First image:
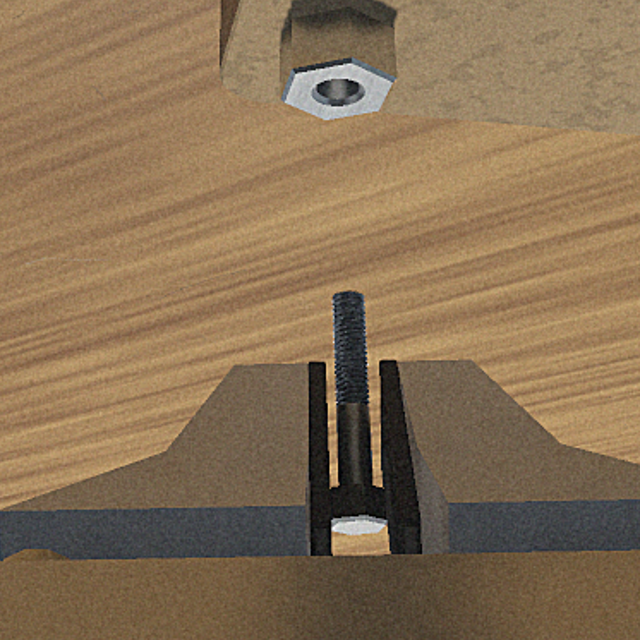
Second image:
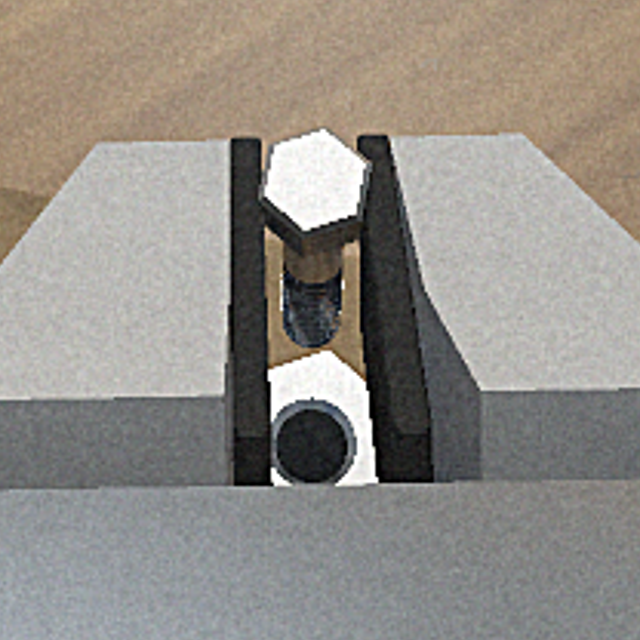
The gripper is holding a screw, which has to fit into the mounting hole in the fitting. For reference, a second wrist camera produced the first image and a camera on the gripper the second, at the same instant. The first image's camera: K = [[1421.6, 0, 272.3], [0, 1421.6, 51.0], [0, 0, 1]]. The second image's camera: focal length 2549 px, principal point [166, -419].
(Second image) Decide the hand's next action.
It's lined up and straight, so guide it straight in.
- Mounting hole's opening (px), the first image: [338, 92]
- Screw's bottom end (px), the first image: [348, 296]
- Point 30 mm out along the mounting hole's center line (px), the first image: [349, 393]
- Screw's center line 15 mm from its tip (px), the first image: [355, 463]
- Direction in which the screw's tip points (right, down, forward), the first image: [-0.01, -0.84, 0.54]
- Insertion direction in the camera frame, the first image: [-0.01, -0.84, 0.54]
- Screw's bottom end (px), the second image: [311, 321]
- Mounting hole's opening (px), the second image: [311, 443]
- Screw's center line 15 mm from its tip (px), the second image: [313, 219]
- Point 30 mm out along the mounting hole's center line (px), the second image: [317, 271]
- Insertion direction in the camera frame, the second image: [0.04, 0.56, 0.83]
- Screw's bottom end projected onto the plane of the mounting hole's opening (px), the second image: [307, 435]
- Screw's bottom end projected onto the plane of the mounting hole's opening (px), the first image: [340, 95]

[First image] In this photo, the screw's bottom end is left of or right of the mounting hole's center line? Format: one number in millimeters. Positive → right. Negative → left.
0.2
